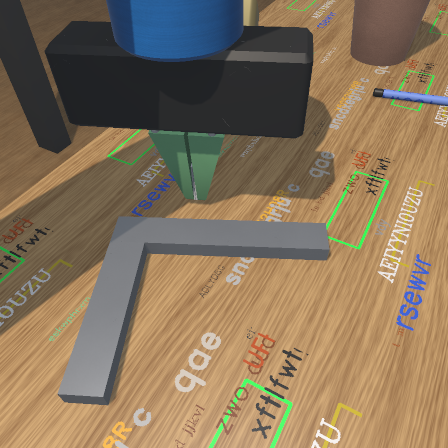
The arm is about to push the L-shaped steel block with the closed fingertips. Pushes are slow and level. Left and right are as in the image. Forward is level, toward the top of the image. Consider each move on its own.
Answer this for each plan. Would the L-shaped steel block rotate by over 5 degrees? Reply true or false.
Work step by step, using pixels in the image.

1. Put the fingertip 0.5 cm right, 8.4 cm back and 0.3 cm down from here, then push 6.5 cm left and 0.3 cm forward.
Center of mass: [178, 265]
Path: [198, 299] to [90, 296]
Looking along the push, its line passes 2.3 cm left of the center of mass.
Pushing on the left turns it clockwise.
Answer: true

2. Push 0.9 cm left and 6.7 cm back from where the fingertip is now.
Center of mass: [178, 265]
Path: [196, 198] to [176, 273]
The line of the push goes through the center of mass.
That leaves almost no lever to turn it.
Answer: false

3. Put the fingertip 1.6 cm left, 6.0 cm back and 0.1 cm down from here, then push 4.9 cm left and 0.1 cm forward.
Center of mass: [178, 265]
Path: [167, 265] to [89, 265]
The line of the push goes through the center of mass.
That leaves almost no lever to turn it.
Answer: false

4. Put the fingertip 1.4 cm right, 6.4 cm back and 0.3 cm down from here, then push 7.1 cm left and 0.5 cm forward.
Center of mass: [178, 265]
Path: [214, 270] to [103, 266]
Looking along the push, its line passes 0.1 cm left of the center of mass.
That leaves almost no lever to turn it.
Answer: false

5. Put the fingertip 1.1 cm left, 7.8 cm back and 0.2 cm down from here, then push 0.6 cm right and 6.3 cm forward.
Center of mass: [178, 265]
Path: [172, 289] to [189, 215]
The line of the push goes through the center of mass.
That leaves almost no lever to turn it.
Answer: false

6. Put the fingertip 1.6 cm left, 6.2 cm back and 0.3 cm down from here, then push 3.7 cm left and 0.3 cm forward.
Center of mass: [178, 265]
Path: [166, 269] to [108, 266]
Looking along the push, its line passes 0.2 cm left of the center of mass.
That leaves almost no lever to turn it.
Answer: false

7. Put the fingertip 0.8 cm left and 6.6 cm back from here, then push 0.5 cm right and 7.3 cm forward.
Center of mass: [178, 265]
Path: [179, 271] to [193, 192]
Looking along the push, its line passes 0.1 cm right of the center of mass.
That leaves almost no lever to turn it.
Answer: false

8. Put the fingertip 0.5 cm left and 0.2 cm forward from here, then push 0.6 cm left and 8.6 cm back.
Center of mass: [178, 265]
Path: [189, 196] to [170, 297]
Looking along the push, its line passes 0.1 cm right of the center of mass.
That leaves almost no lever to turn it.
Answer: false
